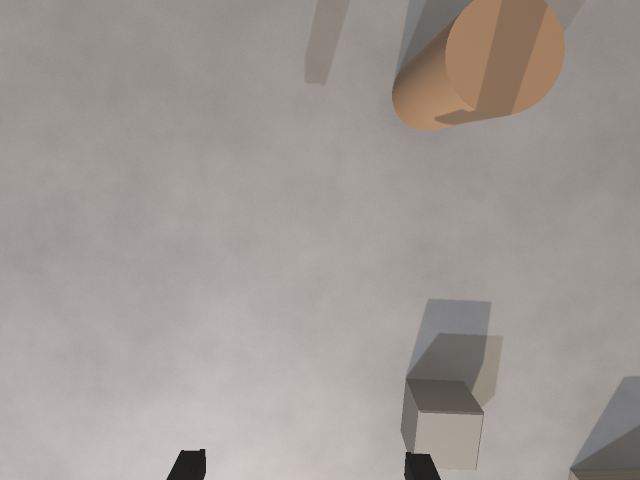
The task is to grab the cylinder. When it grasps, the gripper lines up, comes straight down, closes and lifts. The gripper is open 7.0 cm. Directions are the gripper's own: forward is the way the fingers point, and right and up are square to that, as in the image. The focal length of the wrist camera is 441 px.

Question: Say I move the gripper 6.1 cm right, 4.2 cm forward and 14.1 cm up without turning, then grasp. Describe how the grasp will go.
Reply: It's held firmly, and lifts cleanly.

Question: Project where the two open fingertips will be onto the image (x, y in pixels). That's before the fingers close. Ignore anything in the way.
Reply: (382, 64) and (562, 70)
